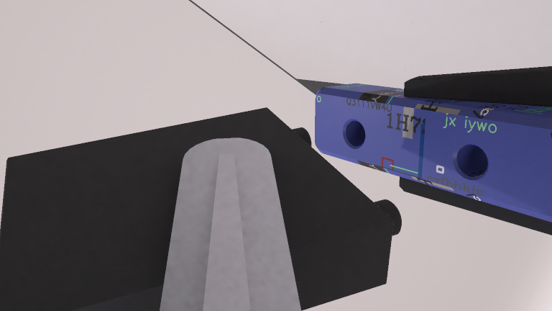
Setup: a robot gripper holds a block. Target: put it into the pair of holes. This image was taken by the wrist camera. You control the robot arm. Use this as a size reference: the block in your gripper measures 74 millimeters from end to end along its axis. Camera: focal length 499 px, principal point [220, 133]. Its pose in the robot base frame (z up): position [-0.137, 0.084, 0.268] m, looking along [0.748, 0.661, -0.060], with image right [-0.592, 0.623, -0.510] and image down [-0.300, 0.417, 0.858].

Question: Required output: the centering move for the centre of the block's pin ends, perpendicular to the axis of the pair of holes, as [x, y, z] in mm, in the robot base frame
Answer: [4.3, -0.3, -1.0]
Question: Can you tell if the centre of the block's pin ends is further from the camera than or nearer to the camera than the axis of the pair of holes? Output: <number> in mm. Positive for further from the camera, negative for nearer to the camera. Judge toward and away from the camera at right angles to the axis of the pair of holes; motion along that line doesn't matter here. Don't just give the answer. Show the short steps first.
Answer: Tip at [343, 173], pair of holes at [405, 145]
Gap along the axis ≈ 26.6 mm
Pushed straight in, it lands at [417, 155]
Its miss has a component of 9.8 px nearer to the camera
Scale that way ≈ 3.09 px/mm
Offset = 9.8 / 3.09 = 3.2 mm
Answer: -3.2
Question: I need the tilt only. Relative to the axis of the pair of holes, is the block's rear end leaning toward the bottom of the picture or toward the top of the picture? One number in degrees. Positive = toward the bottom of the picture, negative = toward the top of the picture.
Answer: 0
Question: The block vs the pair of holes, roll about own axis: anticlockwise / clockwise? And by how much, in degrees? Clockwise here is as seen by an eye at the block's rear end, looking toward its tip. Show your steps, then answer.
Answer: Across its tip, its midline runs from [342, 186] to [344, 160]
Matched to the pair of holes, that would run from [344, 187] to [342, 158]
So it's rolled about 12° clockwise
Answer: clockwise, 12°
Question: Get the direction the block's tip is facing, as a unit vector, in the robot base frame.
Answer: [-0.30, 0.68, -0.66]
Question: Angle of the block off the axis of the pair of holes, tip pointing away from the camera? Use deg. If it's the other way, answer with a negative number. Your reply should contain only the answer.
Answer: -15
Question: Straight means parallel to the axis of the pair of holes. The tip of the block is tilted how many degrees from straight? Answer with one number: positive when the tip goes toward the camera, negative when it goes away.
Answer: +15°
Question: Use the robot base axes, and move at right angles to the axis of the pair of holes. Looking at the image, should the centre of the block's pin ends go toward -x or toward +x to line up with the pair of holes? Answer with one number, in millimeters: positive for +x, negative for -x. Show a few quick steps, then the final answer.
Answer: Move toward the bottom of the picture ≈ -3.1 mm, along [-0.51, 0.47, 0.72]
Move further from the camera ≈ 3.2 mm, along [0.85, 0.37, 0.37]
x: -3.1 × -0.51 + 3.2 × 0.85 = 4.3 mm
Answer: 4.3
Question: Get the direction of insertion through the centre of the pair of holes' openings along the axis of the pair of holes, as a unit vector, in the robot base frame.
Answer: [-0.09, 0.80, -0.59]
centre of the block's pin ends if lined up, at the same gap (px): [331, 162]
